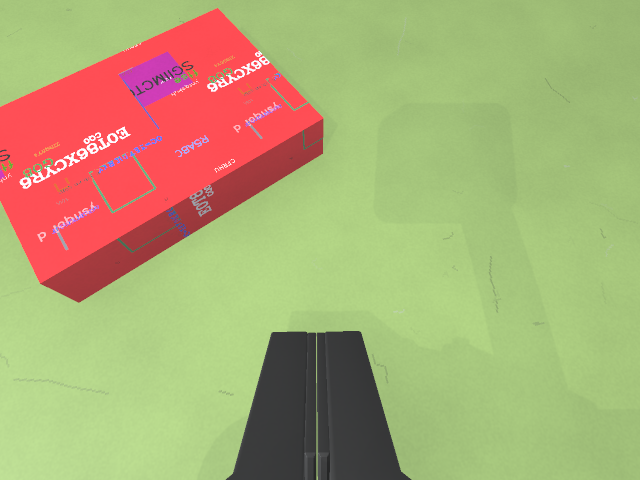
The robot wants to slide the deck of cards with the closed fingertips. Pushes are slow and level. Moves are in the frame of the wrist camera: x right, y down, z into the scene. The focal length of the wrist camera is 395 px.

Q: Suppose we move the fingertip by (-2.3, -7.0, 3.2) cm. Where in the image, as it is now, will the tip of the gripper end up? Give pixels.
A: (249, 118)

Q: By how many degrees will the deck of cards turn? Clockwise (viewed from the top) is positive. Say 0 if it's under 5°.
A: -31

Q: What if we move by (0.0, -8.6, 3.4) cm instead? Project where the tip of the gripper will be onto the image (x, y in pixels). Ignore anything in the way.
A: (317, 74)

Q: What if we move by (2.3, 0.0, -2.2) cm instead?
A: (434, 392)

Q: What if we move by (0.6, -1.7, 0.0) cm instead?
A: (341, 290)
